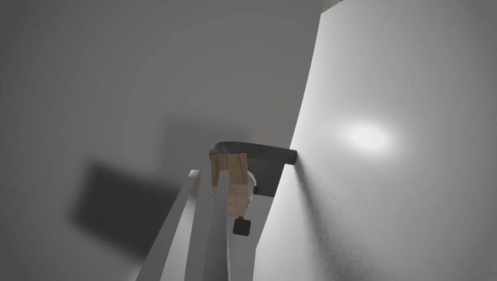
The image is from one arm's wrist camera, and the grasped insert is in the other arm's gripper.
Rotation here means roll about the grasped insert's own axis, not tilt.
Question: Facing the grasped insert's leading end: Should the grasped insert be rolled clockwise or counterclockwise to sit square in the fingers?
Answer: clockwise
